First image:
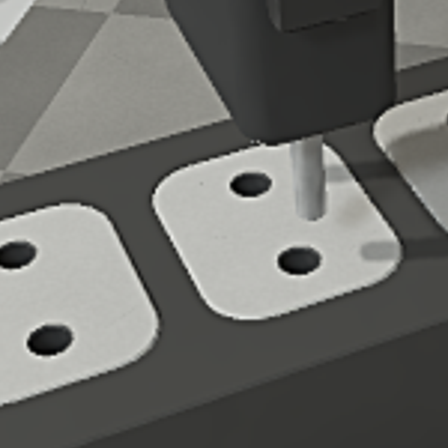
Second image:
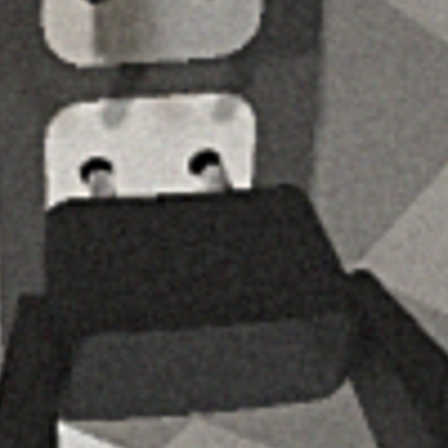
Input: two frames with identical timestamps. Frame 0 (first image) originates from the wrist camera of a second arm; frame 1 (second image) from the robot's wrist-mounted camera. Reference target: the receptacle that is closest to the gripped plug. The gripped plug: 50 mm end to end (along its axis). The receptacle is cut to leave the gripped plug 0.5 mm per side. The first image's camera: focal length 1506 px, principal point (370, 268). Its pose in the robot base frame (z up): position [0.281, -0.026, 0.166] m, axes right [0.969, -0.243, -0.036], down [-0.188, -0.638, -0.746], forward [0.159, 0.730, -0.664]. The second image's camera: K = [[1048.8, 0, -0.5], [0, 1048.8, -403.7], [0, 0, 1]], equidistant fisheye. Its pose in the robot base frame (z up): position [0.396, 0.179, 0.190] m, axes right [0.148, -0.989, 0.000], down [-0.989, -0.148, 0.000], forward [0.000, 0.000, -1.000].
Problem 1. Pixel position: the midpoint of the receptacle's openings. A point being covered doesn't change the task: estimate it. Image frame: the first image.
(274, 221)
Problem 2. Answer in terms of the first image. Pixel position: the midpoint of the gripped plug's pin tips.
(287, 174)
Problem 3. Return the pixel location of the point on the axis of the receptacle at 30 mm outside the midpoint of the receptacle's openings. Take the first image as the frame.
(256, 43)
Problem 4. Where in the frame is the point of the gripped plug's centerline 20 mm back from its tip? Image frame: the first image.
(276, 53)
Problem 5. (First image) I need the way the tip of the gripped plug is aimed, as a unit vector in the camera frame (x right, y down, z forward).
[0.04, 0.75, 0.66]
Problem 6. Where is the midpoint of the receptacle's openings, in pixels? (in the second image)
(151, 167)
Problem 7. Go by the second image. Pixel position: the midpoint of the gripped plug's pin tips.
(157, 177)
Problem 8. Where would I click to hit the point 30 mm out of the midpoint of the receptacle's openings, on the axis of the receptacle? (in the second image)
(177, 266)
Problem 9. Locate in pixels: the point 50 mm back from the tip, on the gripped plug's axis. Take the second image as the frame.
(210, 370)
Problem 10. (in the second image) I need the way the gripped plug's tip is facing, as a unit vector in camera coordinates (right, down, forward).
[0.00, 0.00, 1.00]
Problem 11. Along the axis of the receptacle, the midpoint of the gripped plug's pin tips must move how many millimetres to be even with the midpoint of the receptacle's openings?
7.6 mm
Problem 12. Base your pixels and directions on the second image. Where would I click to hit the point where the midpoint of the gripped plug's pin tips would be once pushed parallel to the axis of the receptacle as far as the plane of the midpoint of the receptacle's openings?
(151, 155)
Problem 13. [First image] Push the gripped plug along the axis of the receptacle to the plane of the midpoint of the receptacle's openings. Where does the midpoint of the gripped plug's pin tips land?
(291, 216)
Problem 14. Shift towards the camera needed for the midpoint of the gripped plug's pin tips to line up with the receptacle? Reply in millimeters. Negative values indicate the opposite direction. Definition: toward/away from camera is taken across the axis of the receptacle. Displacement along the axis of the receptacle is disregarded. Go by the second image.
-2.5
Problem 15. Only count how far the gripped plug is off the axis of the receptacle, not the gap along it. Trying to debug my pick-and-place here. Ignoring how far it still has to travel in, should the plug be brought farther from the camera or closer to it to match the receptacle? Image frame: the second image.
Farther
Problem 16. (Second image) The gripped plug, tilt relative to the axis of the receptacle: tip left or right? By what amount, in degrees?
0 degrees
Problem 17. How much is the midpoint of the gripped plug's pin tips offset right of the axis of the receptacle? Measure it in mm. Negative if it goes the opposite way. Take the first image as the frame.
2.5
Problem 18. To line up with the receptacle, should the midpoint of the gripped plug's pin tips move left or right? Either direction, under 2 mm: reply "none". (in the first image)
Left
